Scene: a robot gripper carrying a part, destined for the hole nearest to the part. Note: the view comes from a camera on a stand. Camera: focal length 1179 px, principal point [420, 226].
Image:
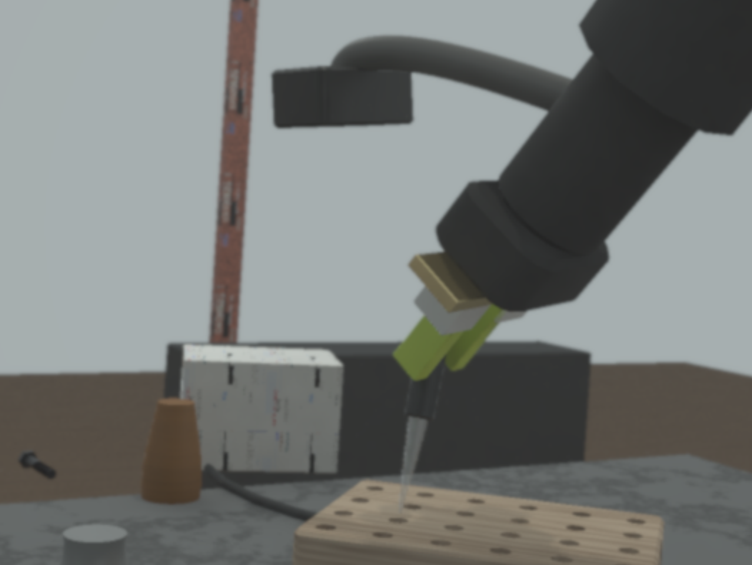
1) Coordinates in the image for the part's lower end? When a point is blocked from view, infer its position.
[399, 512]
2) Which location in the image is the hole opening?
[398, 520]
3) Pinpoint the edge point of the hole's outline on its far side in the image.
[398, 517]
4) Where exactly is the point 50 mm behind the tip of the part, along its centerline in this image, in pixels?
[425, 384]
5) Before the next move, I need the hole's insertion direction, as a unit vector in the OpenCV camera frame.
[-0.06, 1.00, 0.02]
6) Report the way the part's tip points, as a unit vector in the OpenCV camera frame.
[-0.20, 0.96, -0.21]
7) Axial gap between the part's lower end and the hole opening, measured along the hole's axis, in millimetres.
2.6 mm
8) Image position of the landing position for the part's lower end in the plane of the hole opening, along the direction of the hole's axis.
[399, 519]
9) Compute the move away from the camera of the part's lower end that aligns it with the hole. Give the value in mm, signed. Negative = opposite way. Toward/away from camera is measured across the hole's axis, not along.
-1.1
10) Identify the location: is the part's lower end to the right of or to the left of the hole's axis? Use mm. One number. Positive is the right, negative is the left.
0.3
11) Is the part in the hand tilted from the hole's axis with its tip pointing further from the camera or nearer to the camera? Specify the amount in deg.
nearer, 13°
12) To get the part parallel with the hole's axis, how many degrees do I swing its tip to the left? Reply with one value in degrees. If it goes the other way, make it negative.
-8
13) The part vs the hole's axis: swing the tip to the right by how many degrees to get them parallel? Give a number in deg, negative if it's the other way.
8
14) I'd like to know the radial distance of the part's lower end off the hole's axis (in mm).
1.2 mm
